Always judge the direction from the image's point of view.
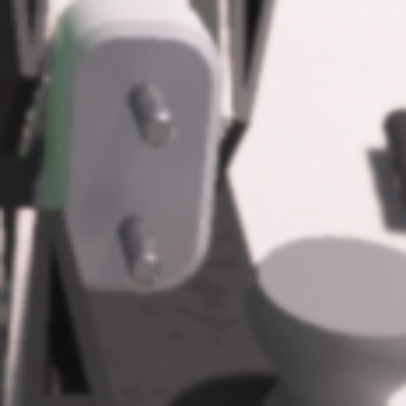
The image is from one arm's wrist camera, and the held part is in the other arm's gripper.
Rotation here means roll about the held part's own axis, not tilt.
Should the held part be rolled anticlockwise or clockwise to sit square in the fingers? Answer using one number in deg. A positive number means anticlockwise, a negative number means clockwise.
-10
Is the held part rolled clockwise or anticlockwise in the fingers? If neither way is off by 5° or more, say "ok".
Anticlockwise
